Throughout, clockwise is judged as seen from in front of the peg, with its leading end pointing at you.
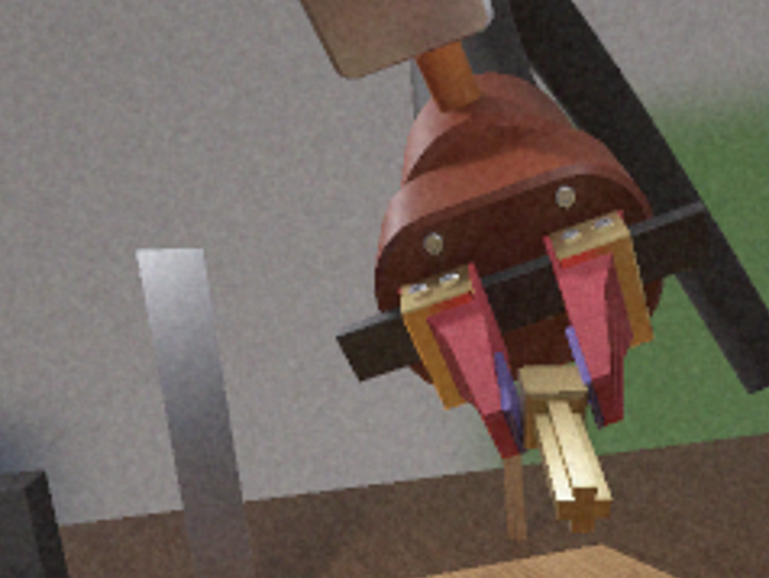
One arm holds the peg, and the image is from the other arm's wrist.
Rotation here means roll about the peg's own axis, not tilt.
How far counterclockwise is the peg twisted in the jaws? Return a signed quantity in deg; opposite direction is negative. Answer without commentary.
-19
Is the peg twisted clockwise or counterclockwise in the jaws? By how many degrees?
clockwise, 19°
